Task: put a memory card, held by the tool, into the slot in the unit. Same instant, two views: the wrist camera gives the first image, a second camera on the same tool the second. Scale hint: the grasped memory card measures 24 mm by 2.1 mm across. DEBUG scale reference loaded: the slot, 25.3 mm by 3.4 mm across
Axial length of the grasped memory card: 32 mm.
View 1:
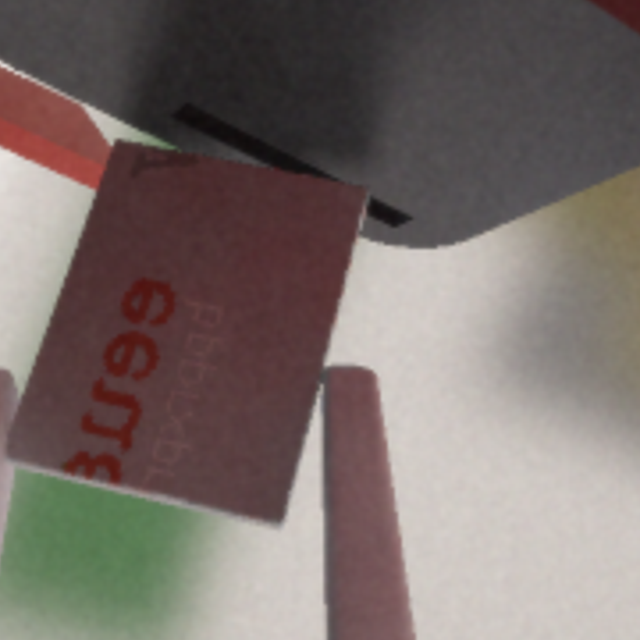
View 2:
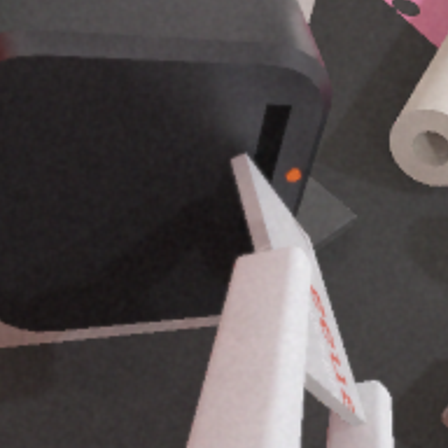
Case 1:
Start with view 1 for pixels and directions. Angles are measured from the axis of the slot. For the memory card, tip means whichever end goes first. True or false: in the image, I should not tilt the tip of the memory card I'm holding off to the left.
False
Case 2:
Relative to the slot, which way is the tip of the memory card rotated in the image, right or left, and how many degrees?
Right, 3 degrees
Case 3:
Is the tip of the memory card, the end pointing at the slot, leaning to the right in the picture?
Yes
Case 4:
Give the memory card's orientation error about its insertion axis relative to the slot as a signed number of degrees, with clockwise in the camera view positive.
-35°
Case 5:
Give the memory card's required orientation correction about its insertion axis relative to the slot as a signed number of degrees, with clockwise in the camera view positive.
35°
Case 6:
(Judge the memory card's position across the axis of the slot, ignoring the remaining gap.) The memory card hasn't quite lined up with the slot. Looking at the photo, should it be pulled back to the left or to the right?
It should be pulled back to the right.
